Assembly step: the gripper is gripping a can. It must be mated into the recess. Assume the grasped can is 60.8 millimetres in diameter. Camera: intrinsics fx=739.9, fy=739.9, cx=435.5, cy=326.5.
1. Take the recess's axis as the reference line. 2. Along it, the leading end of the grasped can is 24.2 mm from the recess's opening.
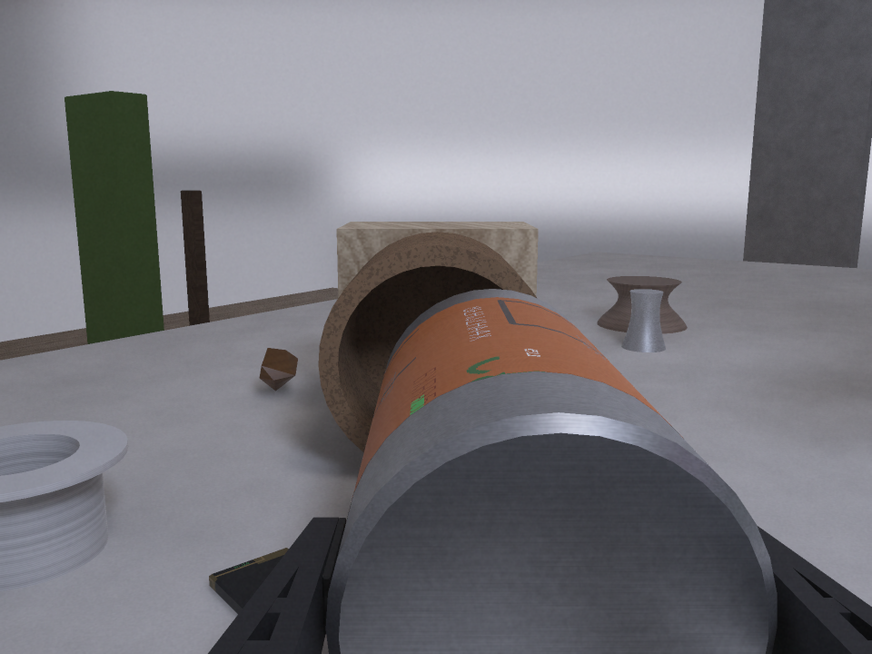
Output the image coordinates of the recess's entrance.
[437, 365]
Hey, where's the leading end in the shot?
[490, 394]
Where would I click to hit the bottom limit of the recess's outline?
[437, 459]
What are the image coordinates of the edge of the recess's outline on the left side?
[338, 365]
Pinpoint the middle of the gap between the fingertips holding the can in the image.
[528, 542]
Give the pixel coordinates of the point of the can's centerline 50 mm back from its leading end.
[507, 460]
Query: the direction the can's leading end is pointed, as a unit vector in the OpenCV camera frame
[0.00, -0.19, 0.98]
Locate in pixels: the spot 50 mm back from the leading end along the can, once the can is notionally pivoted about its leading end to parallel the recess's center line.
[507, 460]
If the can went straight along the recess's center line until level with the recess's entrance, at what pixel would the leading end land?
[484, 372]
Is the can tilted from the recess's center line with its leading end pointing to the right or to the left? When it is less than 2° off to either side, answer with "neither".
neither
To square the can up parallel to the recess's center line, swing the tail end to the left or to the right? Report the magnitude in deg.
0°
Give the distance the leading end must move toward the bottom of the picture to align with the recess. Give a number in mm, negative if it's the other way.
-2.4
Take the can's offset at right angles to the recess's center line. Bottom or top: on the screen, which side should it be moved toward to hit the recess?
top
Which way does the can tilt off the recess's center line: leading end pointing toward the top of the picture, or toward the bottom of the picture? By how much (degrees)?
0°
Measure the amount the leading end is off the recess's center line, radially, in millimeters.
15.0 mm
